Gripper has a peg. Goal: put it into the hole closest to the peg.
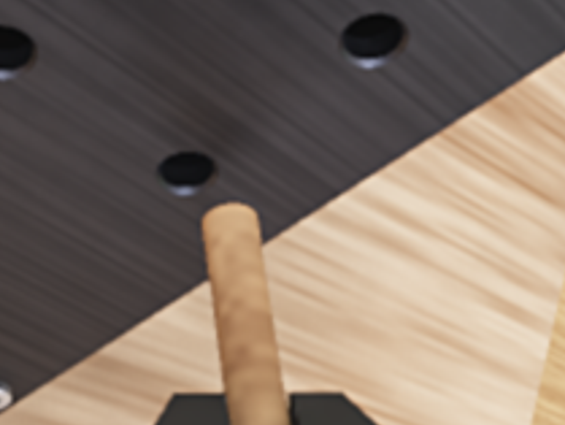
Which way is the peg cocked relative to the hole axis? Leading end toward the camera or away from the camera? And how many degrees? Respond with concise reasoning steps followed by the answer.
If it were straight, the peg would be seen about 50° from end-on
It's seen about 54° from end-on
Its tail end leans 54 - 50 = 4° away from the camera, so its leading end points toward the camera
Answer: 4° toward
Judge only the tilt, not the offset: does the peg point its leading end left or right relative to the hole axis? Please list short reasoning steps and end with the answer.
Leading end at (229, 220)
20 mm back along its center line: (248, 354)
If it were straight, that would be at (242, 347)
The difference has a component of 5.6 px right
At about 8.28 px/mm, that's 5.6 / 8.28 = 0.7 mm
Its tail end leans asin(0.7 / 20) = 2° that way, so its leading end points left
Answer: left
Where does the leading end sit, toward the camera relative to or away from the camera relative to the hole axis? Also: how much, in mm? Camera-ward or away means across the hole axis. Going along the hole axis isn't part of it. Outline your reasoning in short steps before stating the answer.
Leading end at (229, 220), hole at (187, 173)
Gap along the axis ≈ 8.5 mm
Pushed straight in, it lands at (224, 173)
Its miss has a component of 3.3 px away from the camera
Scale that way ≈ 4.98 px/mm
Offset = 3.3 / 4.98 = 0.7 mm
Answer: 0.7 mm away
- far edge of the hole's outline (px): (189, 191)
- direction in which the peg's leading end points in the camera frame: [-0.08, -0.79, 0.61]
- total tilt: 5°
